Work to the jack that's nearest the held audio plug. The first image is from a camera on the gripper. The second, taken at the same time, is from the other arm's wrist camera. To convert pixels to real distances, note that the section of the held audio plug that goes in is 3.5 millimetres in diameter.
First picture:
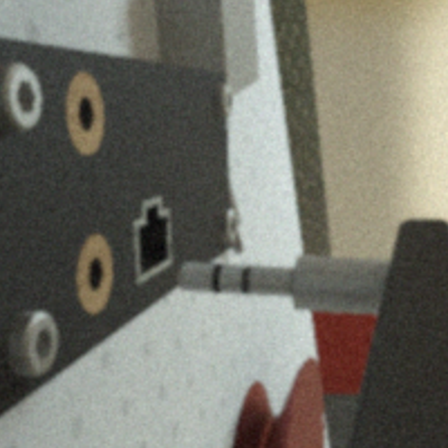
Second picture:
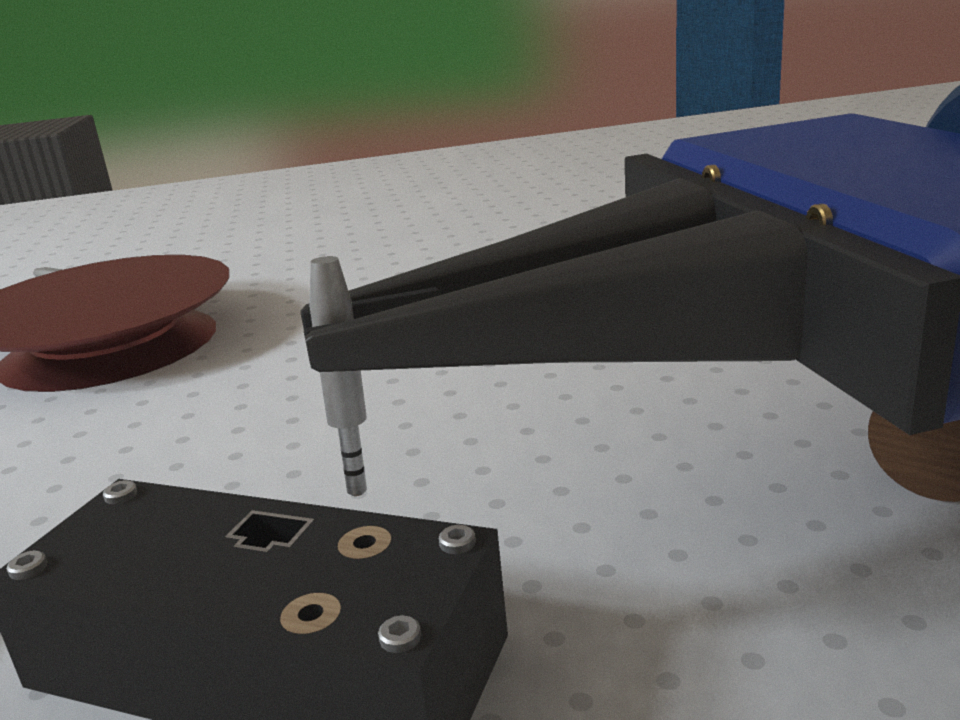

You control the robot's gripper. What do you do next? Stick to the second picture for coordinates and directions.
It's lined up and straight, so push it straight in.
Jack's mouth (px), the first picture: (95, 274)
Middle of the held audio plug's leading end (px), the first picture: (180, 276)
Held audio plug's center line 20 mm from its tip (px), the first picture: (347, 285)
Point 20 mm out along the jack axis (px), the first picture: (262, 275)
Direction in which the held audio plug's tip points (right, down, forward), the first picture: [-1.00, -0.05, 0.00]
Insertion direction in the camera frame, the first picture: [-1.00, -0.01, 0.00]
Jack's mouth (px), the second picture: (364, 541)
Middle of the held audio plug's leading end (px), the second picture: (357, 492)
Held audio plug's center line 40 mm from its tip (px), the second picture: (325, 268)
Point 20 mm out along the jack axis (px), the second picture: (347, 443)
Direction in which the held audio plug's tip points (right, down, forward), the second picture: [0.07, 0.93, 0.37]
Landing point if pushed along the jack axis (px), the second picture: (365, 541)
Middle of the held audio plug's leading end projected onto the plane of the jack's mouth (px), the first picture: (94, 275)
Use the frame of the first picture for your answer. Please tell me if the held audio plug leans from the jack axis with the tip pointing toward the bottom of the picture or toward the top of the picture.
Up
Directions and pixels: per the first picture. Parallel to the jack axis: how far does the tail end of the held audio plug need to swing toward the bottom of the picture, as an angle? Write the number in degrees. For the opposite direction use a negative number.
-2
